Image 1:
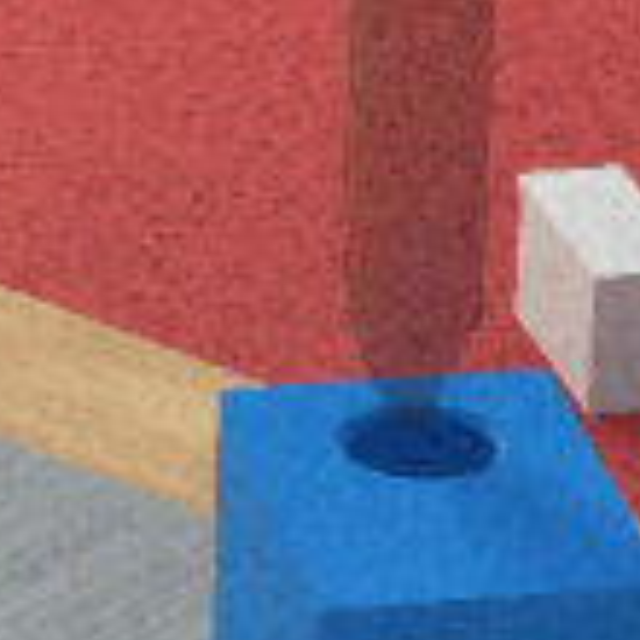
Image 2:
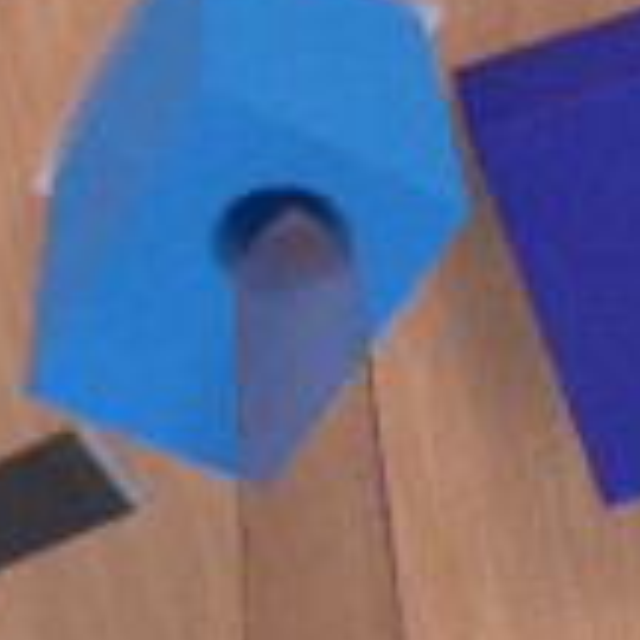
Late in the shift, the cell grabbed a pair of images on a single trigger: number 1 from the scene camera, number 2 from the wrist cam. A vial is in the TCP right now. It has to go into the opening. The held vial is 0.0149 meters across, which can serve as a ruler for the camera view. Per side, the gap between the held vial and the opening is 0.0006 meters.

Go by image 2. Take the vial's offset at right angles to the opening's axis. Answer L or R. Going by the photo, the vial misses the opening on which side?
R
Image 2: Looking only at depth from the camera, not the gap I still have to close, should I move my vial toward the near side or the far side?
Toward the far side.
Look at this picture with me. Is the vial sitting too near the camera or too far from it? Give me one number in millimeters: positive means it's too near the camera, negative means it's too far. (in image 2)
+4 mm
